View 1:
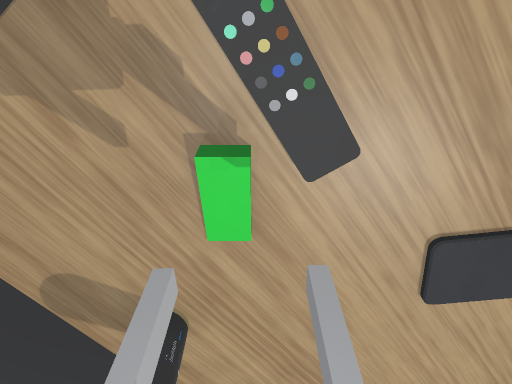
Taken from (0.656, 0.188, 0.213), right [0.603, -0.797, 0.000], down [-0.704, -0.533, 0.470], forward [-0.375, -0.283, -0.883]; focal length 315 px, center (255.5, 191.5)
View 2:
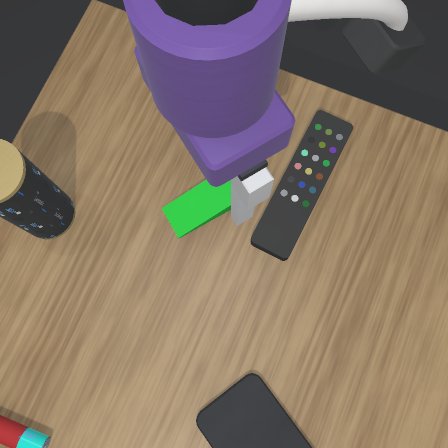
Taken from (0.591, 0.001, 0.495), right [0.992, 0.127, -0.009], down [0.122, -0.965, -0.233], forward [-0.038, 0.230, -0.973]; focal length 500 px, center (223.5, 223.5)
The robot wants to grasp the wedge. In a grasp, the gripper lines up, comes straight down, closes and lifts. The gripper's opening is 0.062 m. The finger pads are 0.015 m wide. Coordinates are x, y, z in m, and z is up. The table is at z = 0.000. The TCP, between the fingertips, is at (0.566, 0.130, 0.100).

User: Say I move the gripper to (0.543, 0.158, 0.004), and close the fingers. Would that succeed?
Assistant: No.

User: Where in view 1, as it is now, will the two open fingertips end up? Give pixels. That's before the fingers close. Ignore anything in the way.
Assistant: (156, 188) and (238, 186)

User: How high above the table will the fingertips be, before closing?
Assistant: 0.004 m
